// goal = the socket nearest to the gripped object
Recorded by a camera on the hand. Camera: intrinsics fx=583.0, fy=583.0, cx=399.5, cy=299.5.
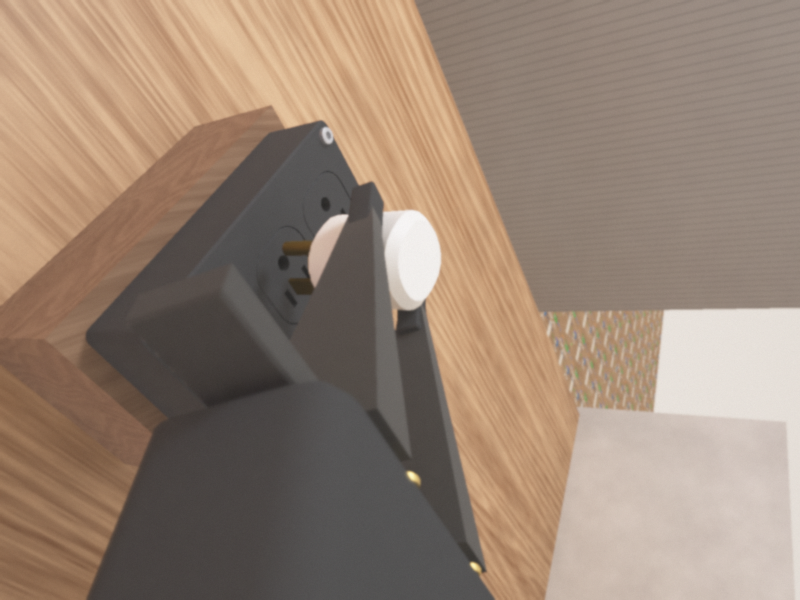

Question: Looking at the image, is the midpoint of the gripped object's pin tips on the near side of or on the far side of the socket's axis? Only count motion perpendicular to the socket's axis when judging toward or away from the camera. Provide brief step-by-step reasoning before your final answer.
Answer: Leading end at [294, 262], socket at [292, 275]
Gap along the axis ≈ 8.7 mm
Pushed straight in, it lands at [275, 263]
Its miss has a component of 15.5 px to the near side
Scale that way ≈ 2.01 px/mm
Offset = 15.5 / 2.01 = 7.7 mm
Final answer: Near side
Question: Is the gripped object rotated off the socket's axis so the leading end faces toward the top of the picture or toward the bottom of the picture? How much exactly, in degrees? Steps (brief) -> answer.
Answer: Leading end at [294, 262]
30 mm back along its center line: [367, 261]
If it were straight, that would be at [368, 256]
The difference has a component of 4.7 px toward the bottom of the picture
At about 3.28 px/mm, that's 4.7 / 3.28 = 1.4 mm
Its rear end leans asin(1.4 / 30) = 3° that way, so its leading end points toward the top of the picture
Final answer: 3° up
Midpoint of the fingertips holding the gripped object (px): [391, 241]
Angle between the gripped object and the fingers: 65°
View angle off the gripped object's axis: 47°
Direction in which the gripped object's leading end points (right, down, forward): [-0.84, -0.02, 0.54]
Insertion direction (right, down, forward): [-0.85, 0.03, 0.53]
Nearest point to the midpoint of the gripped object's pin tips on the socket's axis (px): [311, 274]
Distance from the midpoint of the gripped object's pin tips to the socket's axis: 8.9 mm
